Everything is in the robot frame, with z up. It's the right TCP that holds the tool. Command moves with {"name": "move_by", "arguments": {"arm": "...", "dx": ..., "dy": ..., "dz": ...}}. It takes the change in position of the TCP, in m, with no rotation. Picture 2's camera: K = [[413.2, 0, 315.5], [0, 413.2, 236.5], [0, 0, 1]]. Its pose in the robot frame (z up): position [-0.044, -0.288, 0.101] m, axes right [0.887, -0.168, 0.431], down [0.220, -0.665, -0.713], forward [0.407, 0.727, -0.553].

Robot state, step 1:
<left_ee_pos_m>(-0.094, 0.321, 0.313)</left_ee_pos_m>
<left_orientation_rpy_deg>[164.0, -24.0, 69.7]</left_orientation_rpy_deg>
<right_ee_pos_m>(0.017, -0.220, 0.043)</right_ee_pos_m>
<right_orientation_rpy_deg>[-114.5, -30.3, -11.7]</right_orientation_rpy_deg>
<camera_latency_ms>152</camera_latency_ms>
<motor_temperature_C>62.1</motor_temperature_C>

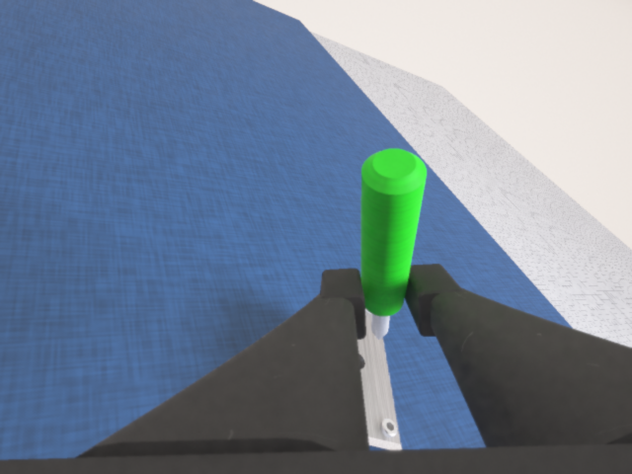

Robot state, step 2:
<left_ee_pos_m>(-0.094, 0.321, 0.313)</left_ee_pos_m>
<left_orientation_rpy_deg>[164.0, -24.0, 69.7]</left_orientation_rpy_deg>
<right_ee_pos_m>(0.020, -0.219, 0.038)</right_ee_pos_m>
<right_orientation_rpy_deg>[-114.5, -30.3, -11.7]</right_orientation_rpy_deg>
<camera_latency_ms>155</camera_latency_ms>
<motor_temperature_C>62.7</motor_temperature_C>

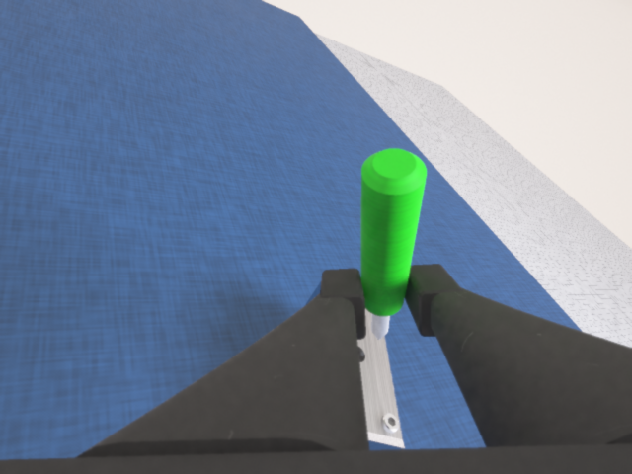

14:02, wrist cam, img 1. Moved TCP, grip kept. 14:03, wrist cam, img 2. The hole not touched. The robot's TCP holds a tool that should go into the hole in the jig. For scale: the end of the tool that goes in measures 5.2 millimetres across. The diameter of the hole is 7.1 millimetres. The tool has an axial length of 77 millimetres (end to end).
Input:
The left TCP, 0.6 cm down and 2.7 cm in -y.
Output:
{"name": "move_by", "arguments": {"arm": "left", "dx": 0.000, "dy": -0.027, "dz": -0.006}}
